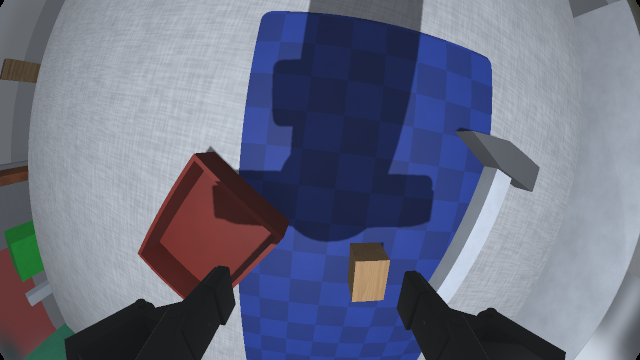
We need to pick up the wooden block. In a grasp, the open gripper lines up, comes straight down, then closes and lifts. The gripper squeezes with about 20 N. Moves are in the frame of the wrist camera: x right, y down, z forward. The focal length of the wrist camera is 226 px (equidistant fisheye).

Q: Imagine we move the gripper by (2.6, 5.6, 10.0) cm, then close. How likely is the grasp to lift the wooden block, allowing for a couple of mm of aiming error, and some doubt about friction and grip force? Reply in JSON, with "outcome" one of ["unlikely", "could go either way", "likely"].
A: {"outcome": "likely"}

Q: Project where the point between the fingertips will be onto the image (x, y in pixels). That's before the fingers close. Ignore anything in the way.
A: (346, 293)

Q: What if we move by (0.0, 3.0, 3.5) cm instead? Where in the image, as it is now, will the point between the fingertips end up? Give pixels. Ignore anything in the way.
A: (317, 307)

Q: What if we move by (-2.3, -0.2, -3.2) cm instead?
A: (247, 328)

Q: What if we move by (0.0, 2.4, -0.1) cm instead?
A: (316, 333)

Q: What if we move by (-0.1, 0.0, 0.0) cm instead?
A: (314, 293)
